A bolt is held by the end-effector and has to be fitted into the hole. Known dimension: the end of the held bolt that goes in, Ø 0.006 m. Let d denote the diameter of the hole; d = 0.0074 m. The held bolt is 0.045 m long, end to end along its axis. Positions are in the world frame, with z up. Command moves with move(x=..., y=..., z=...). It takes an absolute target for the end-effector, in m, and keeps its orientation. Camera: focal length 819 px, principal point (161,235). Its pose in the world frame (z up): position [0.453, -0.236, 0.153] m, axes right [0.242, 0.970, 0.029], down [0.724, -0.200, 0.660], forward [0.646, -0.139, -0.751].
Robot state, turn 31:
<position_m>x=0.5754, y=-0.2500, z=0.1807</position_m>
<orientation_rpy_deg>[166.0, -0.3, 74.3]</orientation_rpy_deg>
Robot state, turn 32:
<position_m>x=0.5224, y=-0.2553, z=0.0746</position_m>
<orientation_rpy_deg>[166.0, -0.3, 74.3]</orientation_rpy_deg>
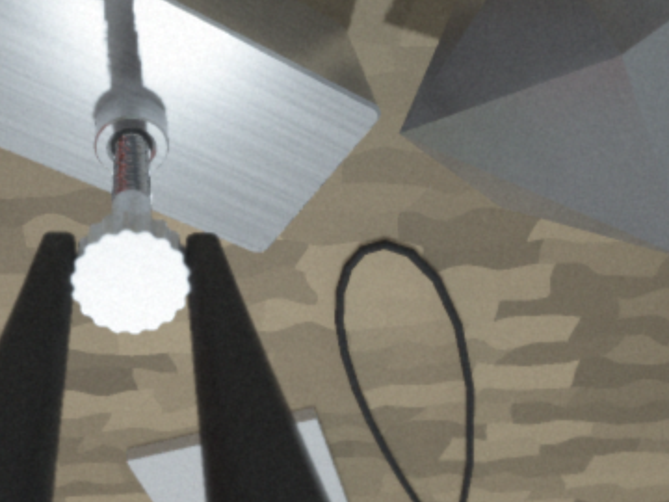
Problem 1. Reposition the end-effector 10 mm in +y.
move(x=0.5224, y=-0.2453, z=0.0746)
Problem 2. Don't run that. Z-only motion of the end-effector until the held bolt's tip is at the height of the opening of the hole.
move(x=0.5224, y=-0.2553, z=0.0738)
